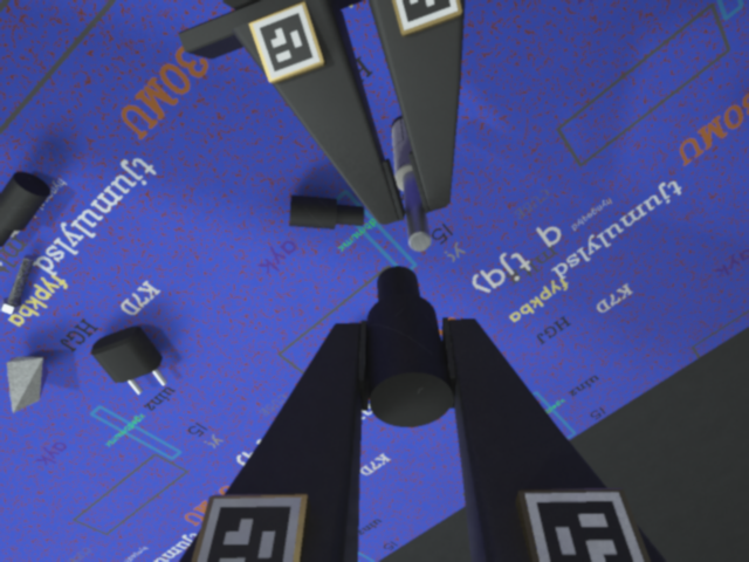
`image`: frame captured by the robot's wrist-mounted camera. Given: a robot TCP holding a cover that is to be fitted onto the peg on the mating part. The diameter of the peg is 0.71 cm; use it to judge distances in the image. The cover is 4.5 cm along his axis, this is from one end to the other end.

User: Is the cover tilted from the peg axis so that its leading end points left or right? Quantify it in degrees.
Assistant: left, 2°

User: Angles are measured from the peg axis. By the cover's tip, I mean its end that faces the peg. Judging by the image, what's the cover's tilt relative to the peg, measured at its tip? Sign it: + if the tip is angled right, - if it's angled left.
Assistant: -2°

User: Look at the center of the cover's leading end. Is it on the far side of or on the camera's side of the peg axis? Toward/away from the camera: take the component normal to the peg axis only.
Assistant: far side

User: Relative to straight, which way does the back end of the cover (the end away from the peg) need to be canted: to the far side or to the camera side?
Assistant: Camera side

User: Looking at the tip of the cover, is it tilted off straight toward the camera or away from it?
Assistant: Toward
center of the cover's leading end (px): (397, 282)
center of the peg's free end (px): (420, 242)
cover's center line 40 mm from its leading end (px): (408, 383)
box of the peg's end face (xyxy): [410, 234, 429, 251]
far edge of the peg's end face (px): (420, 250)
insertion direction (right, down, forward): [0.00, -0.58, 0.81]
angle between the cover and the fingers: 4°
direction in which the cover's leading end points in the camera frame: [-0.03, -0.60, 0.80]
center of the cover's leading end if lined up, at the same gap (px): (422, 263)
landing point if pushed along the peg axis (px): (396, 261)
